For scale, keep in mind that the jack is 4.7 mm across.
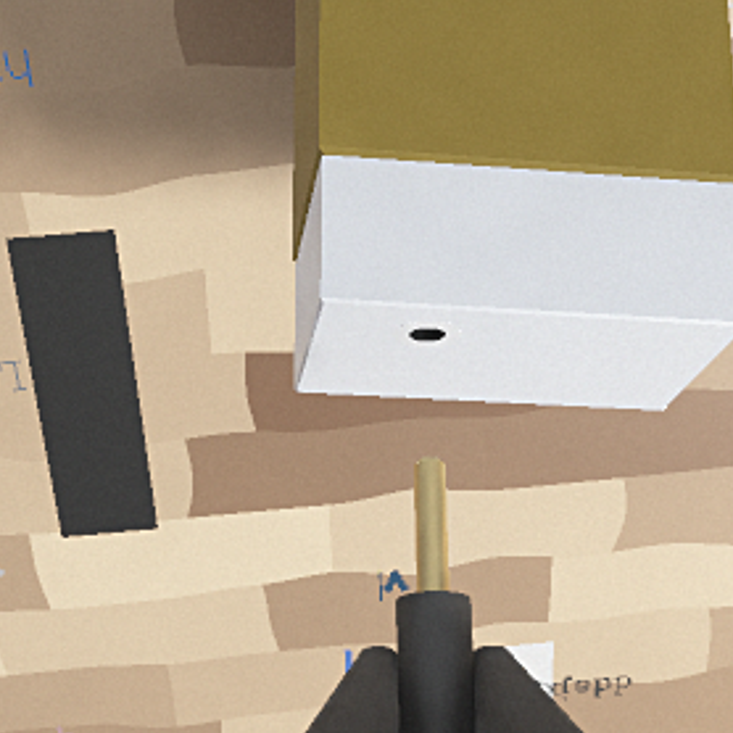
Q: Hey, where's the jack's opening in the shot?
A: (427, 334)
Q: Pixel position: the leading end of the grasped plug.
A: (429, 460)
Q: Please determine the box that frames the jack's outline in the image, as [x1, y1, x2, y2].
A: [408, 327, 445, 341]
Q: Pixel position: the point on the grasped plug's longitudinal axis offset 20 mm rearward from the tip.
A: (433, 616)
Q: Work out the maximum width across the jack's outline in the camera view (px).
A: 36
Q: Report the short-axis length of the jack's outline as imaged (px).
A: 14
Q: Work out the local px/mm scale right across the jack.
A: 7.7
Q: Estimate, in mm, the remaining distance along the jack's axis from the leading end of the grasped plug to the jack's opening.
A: 17.5 mm
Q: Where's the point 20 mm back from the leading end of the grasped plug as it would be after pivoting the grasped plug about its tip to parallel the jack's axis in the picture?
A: (431, 617)
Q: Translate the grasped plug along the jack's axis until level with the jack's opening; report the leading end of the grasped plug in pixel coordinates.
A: (427, 331)
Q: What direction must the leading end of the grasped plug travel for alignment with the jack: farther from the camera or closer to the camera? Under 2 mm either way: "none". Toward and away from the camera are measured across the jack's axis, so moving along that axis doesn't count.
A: none
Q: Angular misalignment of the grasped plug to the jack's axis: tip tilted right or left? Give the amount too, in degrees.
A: 1° left
